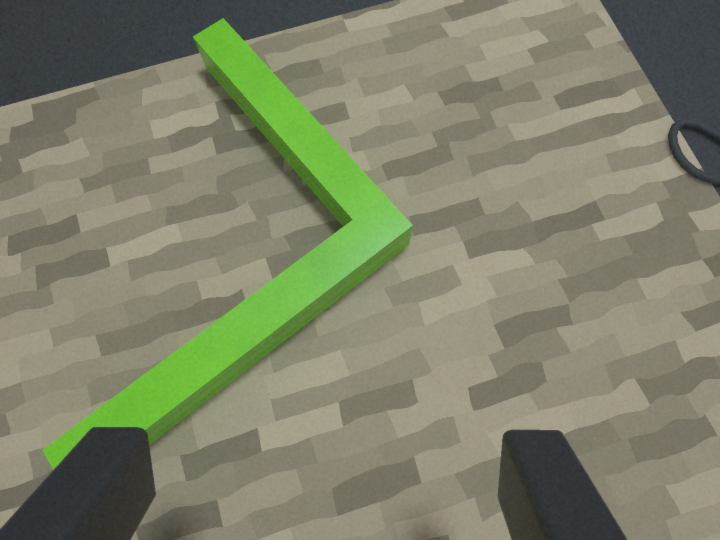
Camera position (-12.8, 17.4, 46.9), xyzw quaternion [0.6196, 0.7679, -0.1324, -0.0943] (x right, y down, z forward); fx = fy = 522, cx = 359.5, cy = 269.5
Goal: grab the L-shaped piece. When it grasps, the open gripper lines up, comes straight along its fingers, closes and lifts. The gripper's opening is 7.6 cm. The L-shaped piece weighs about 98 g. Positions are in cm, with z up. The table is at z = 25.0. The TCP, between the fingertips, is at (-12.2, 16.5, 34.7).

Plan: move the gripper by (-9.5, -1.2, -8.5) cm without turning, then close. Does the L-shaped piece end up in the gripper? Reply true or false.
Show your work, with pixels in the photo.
Open fingertips: (278, 222) and (455, 222)
Their height above the table: 1.3 cm
Way in: clear.
The fingers overlap it by 1.8 cm from their tips.
Width at the pads: 4.0 cm
Once gripped, the pads press on it about 20° from head-on.
Weight: about 98 g
Center of mass: (264, 238)
The pads can hold that.
Answer: true

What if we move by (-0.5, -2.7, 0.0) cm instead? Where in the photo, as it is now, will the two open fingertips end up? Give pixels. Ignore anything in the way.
(49, 412) and (383, 414)

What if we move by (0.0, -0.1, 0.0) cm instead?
(146, 461) and (492, 464)

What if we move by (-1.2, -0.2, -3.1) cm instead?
(204, 415) and (473, 416)

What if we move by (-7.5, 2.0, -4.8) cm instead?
(333, 246) and (553, 246)

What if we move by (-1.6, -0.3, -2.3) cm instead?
(194, 396) and (476, 398)

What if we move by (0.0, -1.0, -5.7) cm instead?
(193, 450) and (427, 452)

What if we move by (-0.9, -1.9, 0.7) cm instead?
(73, 402) and (425, 404)

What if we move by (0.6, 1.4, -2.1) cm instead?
(228, 499) and (531, 502)
